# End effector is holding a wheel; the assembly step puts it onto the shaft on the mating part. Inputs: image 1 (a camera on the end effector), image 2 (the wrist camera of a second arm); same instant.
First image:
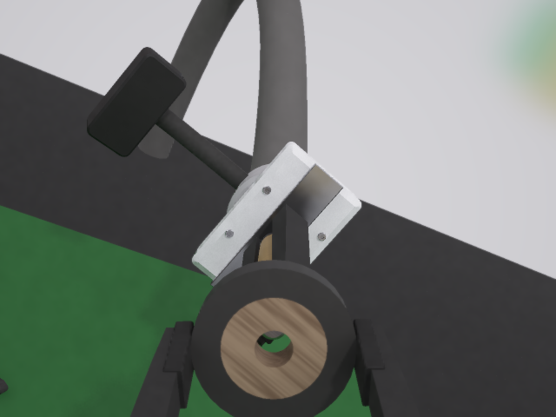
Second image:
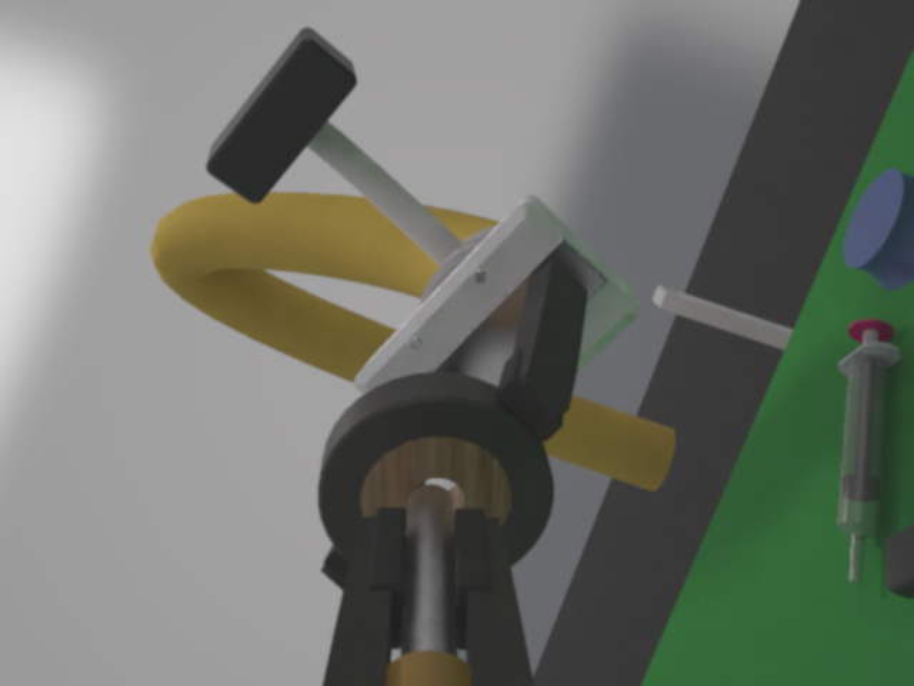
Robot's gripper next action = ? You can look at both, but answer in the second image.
Tilt the wheel's tail end 2° to the right, pivoting on its leading end. Move the wheel 0.0014 m to the left and 0.0015 m nearer to the camera. Then slide it straight on.
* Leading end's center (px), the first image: (273, 334)
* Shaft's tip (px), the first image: (273, 327)
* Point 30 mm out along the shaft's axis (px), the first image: (271, 370)
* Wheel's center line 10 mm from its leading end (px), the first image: (273, 347)
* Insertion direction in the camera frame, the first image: [0.01, -0.18, 0.98]
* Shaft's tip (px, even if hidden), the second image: (430, 499)
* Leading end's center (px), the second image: (436, 501)
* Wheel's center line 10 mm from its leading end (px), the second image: (435, 475)
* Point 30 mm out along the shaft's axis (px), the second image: (431, 429)
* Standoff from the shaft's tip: 0.0012 m
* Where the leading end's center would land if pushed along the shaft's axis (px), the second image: (436, 504)
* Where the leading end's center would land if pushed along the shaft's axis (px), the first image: (273, 333)
